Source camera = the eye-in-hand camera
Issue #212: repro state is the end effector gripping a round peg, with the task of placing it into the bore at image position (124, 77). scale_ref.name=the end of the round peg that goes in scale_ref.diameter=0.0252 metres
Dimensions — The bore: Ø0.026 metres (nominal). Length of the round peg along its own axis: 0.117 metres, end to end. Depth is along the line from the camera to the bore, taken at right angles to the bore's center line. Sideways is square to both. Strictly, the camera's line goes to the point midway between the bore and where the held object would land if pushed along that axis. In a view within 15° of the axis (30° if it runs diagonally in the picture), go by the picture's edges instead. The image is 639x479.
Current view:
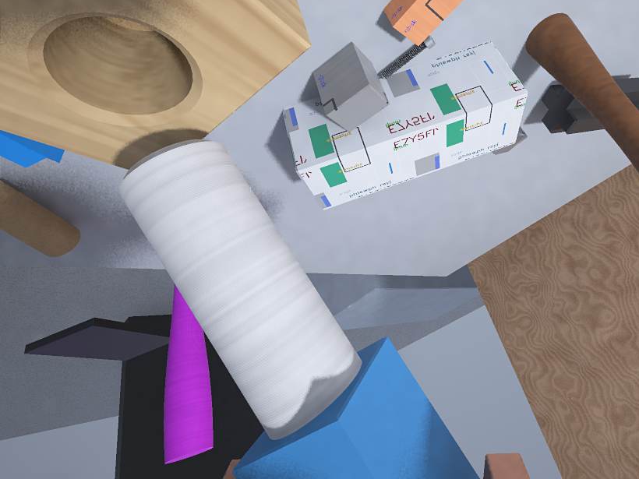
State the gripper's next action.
Tilt the round peg's rear end 27.0 degrees left and 13.1 degrees towards the camera, pivoting on its tip. Shift the round peg 1.0 cm left and 1.8 cm towards the camera. Then guide it straight in.
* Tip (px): (171, 163)
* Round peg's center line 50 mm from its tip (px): (279, 334)
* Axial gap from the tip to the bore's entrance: 0.8 cm
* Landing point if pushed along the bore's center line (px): (171, 138)
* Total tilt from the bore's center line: 29.8 degrees
